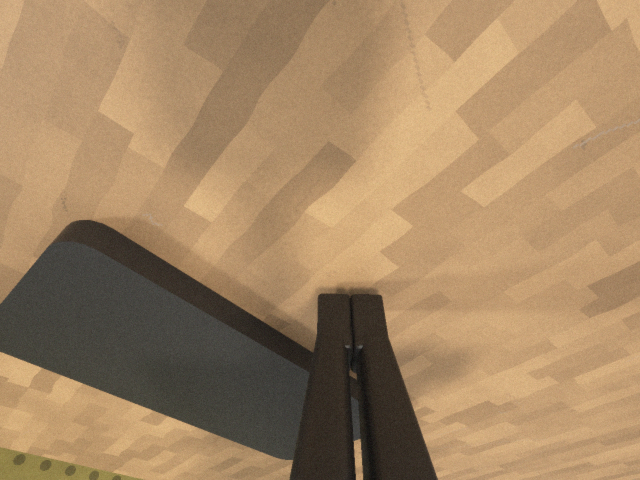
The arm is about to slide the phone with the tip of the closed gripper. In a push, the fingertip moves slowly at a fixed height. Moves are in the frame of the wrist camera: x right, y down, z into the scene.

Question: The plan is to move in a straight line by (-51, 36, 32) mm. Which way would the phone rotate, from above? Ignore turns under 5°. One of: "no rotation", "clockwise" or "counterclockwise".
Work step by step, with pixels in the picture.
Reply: The push goes from (348, 307) to (222, 378).
In the picture, it goes mostly left.
The center of mass is at (219, 378).
The push's line passes through the center of mass.
Pushing left, through the center of mass, slides it with almost no turn.
Answer: no rotation

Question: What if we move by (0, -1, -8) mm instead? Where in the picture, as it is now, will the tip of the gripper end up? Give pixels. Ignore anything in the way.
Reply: (350, 308)

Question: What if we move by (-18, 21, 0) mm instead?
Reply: (296, 371)

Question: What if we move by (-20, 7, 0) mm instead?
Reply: (290, 327)

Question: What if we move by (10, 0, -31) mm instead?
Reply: (397, 330)
